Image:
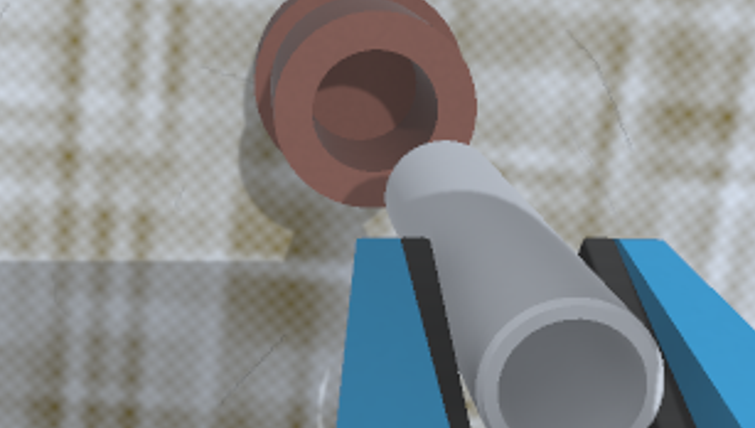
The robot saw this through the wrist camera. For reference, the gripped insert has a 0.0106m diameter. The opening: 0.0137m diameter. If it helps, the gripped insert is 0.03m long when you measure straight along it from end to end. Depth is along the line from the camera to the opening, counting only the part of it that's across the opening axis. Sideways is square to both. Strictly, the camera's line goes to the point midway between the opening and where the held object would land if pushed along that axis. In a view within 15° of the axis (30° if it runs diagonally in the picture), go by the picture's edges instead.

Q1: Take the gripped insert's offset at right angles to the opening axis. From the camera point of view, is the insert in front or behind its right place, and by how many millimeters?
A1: Behind, 5.8 mm

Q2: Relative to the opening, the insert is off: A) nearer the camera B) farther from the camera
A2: B

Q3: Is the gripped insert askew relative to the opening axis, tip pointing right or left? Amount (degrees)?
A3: 1° left

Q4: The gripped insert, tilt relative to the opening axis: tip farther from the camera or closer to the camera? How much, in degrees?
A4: 0°

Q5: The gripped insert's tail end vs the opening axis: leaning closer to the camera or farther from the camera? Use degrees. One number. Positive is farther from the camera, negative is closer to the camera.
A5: 0

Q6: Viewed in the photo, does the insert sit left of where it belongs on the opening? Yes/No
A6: No

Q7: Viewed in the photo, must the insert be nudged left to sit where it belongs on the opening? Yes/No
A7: Yes

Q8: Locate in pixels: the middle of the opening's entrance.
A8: x=375, y=111

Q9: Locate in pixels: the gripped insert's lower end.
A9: x=442, y=196

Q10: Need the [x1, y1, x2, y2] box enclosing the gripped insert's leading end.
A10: [385, 141, 499, 250]

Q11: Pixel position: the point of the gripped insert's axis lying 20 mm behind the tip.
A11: x=512, y=299

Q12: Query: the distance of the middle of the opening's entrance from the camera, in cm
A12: 9.1 cm

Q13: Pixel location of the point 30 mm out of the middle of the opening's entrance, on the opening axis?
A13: x=436, y=218

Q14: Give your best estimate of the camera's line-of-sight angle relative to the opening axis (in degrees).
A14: 17

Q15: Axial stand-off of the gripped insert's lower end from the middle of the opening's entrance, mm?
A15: 14.4 mm

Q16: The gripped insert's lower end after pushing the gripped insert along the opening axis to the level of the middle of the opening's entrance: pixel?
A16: x=412, y=148

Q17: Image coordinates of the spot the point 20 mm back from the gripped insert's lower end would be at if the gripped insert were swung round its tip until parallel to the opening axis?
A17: x=509, y=301

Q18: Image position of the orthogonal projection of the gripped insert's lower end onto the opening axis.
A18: x=398, y=152
